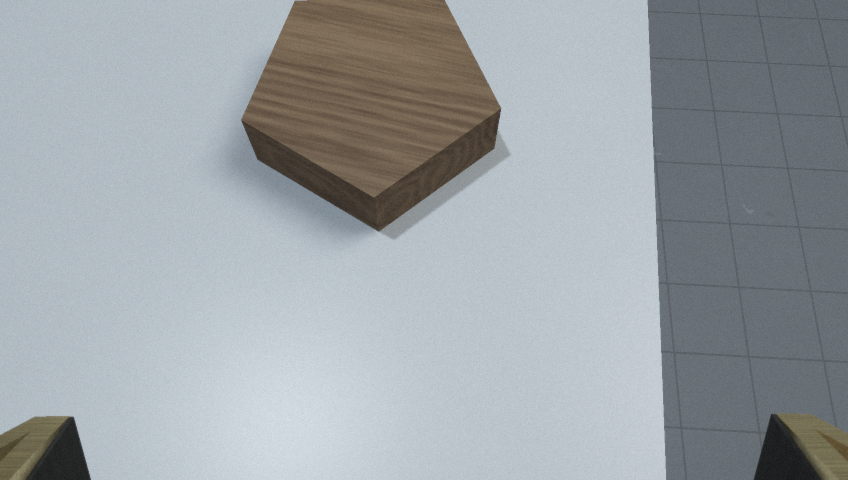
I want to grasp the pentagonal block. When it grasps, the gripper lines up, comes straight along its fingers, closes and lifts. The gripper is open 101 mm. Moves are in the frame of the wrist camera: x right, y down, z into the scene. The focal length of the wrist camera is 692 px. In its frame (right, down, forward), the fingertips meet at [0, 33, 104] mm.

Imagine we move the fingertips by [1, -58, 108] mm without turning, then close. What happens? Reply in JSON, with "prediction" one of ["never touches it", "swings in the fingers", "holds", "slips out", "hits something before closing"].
{"prediction": "hits something before closing"}

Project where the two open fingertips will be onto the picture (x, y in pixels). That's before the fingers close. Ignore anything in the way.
[262, 157] and [592, 156]

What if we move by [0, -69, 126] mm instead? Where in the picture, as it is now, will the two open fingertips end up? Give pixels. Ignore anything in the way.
[271, 129] and [575, 128]

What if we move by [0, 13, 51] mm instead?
[197, 443] and [648, 441]
